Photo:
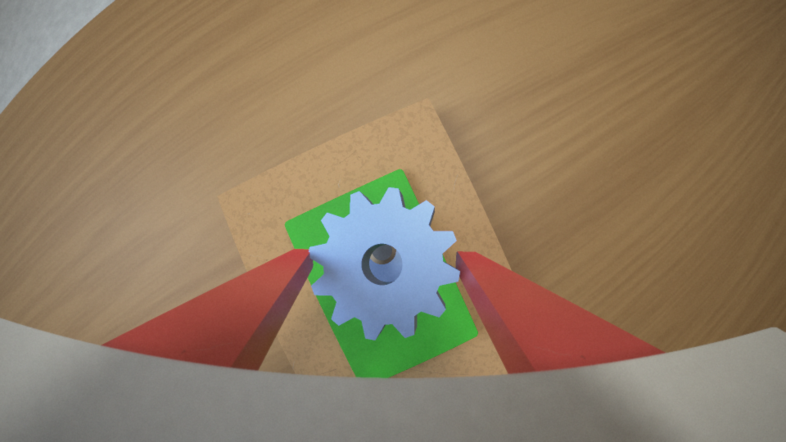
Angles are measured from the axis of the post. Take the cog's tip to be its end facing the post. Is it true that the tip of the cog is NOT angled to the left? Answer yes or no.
yes
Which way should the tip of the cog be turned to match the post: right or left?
Left
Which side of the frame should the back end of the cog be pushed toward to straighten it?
Right
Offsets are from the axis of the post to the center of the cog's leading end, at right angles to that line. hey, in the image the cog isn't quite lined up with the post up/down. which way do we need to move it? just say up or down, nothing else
up
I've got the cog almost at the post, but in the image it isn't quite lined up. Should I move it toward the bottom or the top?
top
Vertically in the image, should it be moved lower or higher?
Higher
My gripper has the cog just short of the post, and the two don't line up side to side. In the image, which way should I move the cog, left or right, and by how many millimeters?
Left, 2 mm
